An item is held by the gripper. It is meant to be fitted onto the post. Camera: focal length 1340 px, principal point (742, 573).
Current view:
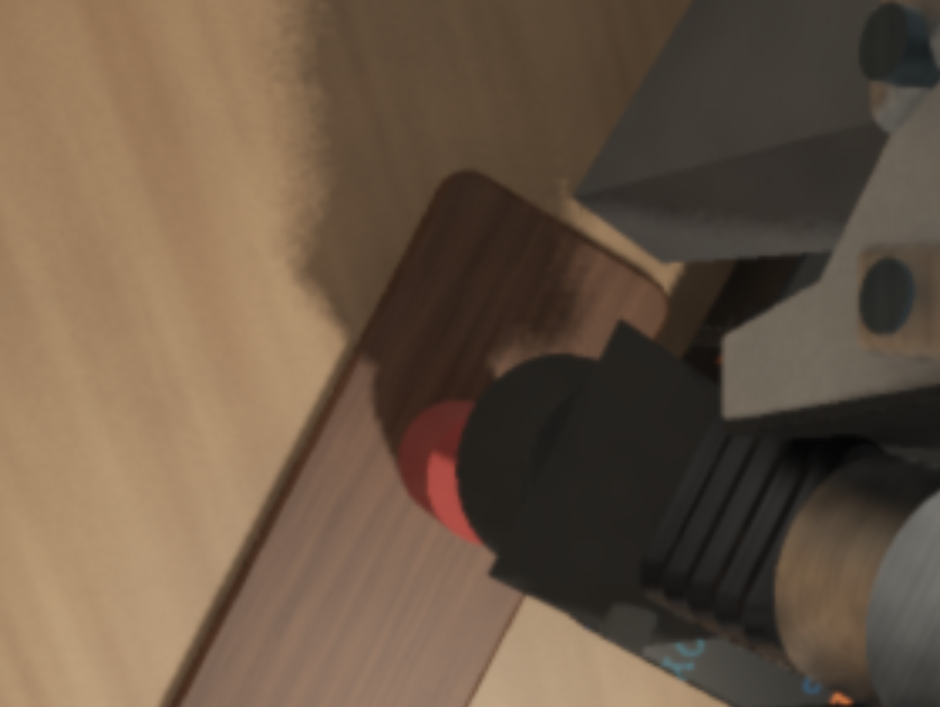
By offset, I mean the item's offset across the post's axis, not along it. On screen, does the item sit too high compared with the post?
Yes
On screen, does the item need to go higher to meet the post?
No
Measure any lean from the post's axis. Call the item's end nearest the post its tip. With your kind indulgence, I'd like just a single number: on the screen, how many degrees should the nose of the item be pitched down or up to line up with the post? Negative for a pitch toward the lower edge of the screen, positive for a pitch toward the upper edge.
-5°
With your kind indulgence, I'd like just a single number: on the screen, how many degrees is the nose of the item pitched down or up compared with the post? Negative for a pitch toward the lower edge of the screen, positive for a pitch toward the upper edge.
+5°
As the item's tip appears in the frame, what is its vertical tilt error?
Tip tilted up
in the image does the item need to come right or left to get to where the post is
left
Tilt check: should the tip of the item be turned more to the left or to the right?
right
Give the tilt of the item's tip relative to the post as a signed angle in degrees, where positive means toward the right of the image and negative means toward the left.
-14°
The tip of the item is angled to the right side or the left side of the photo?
It is angled to the left side.
